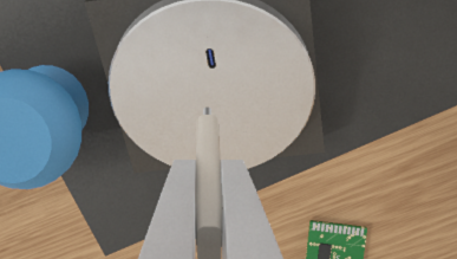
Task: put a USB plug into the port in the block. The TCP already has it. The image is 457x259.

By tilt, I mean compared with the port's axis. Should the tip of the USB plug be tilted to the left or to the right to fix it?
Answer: The tip should be tilted to the right.
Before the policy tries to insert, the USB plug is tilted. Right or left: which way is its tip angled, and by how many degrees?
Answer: Left, 2.4 degrees
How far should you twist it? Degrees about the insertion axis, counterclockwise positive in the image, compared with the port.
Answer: +10.0
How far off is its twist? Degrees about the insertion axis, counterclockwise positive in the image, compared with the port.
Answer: -10.0
